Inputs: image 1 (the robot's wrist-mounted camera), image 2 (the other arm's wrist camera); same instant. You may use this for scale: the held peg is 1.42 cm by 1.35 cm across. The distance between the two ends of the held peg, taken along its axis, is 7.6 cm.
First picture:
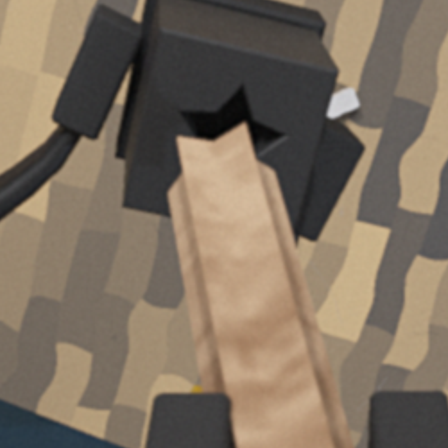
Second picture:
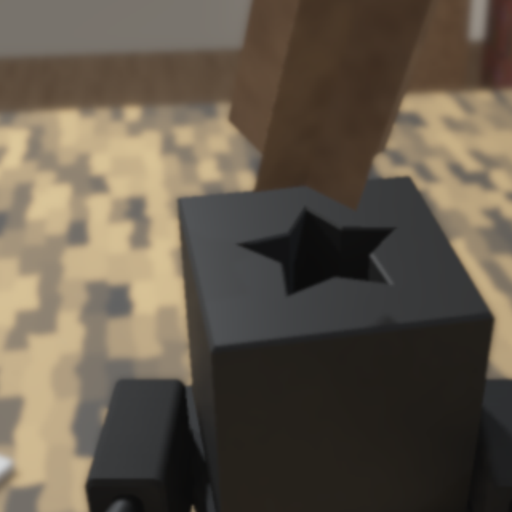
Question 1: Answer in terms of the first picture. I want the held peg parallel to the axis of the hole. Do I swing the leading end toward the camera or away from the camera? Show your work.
If it were straight, the held peg would be seen about 18° from end-on
It's seen about 37° from end-on
Its rear end leans 37 - 18 = 19° away from the camera, so its leading end points toward the camera
Answer: Away
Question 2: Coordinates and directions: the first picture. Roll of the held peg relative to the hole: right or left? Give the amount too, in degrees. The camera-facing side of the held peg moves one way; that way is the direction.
Right, 12 deg
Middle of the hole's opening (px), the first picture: [229, 141]
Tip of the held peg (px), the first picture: [218, 168]
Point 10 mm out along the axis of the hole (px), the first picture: [233, 163]
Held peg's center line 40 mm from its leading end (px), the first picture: [270, 391]
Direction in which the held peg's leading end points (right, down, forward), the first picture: [-0.17, -0.69, 0.70]
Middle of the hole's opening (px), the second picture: [323, 250]
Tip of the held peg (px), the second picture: [306, 153]
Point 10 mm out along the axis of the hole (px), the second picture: [325, 153]
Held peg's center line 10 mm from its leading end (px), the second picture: [333, 58]
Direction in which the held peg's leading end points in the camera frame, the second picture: [-0.23, 0.60, 0.77]
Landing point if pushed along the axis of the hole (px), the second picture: [305, 256]
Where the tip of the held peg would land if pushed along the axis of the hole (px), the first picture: [214, 143]
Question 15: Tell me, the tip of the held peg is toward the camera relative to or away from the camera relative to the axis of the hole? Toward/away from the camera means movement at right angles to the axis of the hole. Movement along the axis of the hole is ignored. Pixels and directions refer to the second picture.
Toward
